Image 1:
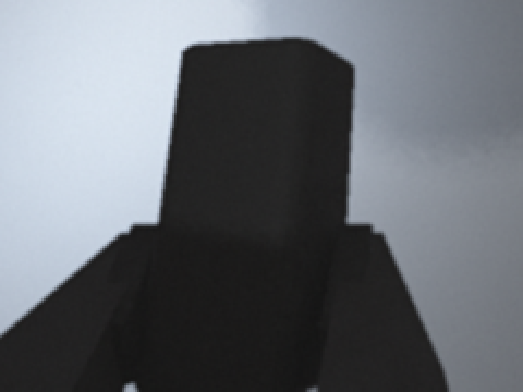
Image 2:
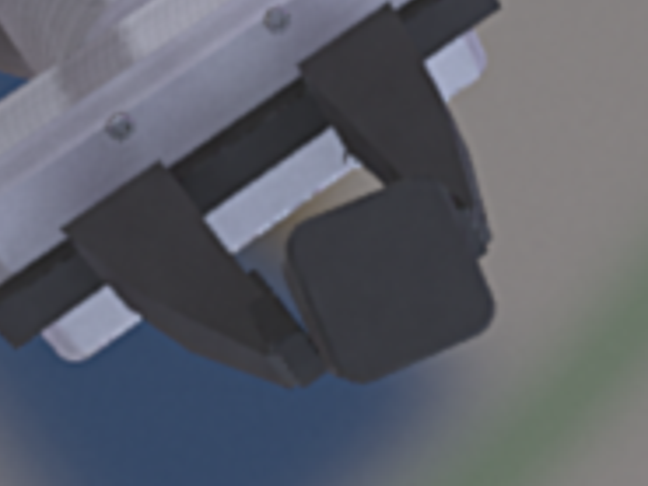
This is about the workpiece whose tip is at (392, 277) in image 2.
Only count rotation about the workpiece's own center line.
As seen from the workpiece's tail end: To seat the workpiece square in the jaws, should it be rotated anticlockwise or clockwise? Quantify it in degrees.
clockwise, 13 deg
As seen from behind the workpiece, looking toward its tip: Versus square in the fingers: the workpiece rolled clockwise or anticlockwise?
anticlockwise
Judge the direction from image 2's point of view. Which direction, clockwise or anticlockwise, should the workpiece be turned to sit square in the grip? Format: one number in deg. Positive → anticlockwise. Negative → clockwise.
13
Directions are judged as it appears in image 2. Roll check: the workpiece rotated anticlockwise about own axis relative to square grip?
no
